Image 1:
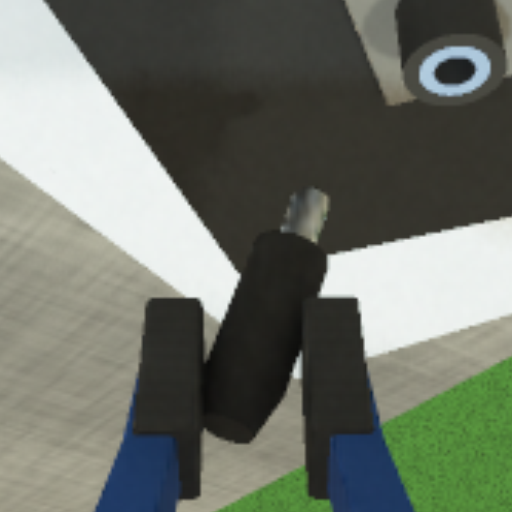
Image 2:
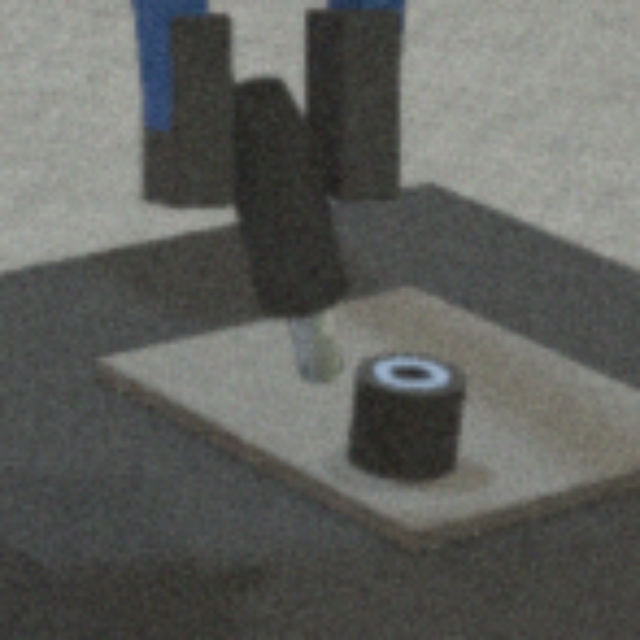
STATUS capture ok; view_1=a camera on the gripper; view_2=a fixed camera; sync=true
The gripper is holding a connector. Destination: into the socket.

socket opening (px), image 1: [454, 71]
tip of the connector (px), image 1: [313, 195]
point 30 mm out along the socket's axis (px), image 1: [484, 253]
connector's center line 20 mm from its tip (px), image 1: [271, 308]
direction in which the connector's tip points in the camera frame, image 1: [0.32, -0.76, 0.57]
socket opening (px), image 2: [411, 373]
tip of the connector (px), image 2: [324, 376]
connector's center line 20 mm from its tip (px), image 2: [288, 230]
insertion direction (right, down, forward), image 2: [-0.03, 0.88, 0.48]
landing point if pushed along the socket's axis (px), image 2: [317, 436]
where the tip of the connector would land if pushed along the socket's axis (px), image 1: [311, 152]
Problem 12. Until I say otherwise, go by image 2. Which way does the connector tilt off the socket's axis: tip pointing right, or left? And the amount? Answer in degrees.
17° right
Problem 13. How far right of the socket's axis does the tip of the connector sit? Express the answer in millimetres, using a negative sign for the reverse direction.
-10.7
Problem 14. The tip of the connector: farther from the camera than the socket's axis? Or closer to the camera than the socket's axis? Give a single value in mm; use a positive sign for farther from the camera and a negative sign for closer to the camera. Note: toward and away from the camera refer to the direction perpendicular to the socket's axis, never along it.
-23.5
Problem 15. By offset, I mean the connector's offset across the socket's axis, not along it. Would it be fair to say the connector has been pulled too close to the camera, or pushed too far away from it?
pulled
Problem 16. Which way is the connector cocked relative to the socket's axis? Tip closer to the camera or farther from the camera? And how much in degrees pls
8° farther
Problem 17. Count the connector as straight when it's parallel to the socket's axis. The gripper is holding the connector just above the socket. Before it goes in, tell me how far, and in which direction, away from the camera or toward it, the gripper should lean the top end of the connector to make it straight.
8 degrees, away from the camera
